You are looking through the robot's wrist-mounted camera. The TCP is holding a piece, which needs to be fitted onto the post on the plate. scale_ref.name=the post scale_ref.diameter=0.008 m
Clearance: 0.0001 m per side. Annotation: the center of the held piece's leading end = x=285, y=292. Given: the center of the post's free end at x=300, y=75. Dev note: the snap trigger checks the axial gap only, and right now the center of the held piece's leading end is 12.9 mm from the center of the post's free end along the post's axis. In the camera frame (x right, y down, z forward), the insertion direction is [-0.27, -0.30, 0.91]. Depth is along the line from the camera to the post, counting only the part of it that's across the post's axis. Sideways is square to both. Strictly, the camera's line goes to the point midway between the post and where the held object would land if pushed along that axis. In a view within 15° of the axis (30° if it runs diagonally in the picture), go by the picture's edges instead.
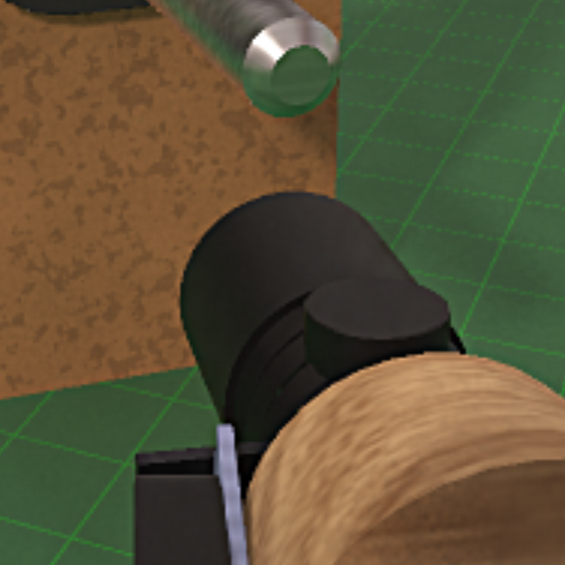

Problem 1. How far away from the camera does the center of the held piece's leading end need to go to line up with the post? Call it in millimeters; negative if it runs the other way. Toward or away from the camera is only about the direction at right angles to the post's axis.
-3.7
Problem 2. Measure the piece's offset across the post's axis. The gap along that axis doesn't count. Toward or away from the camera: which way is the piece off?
Away from the camera
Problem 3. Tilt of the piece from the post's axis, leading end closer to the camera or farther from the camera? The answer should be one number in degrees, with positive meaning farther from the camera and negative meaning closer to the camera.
+10
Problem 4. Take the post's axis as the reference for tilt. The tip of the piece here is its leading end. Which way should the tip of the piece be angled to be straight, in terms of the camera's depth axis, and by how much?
Toward the camera, 10°
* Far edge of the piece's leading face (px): x=354, y=363
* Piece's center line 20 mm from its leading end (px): x=372, y=440
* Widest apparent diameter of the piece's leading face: 218 px
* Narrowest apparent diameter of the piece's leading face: 197 px
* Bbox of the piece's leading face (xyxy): [179, 189, 390, 392]
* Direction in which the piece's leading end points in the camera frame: [-0.12, -0.23, 0.97]
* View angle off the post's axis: 31 degrees
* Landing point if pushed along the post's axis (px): x=219, y=211
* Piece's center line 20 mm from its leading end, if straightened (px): x=423, y=461
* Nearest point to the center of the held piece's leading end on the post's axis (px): x=377, y=142
